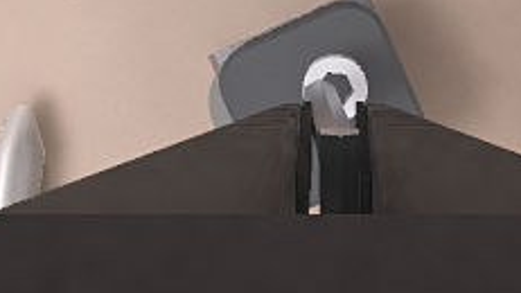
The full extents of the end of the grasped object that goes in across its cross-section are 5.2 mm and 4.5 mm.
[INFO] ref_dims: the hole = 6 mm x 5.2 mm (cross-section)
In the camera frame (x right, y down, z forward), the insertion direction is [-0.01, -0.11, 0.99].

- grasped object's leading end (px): (319, 94)
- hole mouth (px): (335, 89)
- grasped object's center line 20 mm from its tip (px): (327, 119)
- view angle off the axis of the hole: 6 degrees
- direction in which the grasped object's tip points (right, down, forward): [-0.07, -0.17, 0.98]

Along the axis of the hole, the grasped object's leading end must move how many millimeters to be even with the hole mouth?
Hard to tell when looking along the axis: probably 0 to 10 mm. A side view would help.
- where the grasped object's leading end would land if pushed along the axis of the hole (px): (319, 93)
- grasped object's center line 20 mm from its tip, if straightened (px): (318, 111)

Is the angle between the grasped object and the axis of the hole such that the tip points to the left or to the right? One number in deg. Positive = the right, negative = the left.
-4

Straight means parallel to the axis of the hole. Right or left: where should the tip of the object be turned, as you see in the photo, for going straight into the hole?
right

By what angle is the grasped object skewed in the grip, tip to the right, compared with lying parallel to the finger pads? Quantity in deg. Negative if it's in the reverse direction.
-4

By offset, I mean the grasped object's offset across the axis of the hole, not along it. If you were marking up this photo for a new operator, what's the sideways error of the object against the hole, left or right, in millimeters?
Left, 2.4 mm

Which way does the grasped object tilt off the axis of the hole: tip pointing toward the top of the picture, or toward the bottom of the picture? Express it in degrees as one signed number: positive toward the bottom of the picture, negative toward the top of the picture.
-3

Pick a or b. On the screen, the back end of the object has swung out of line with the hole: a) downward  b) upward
a
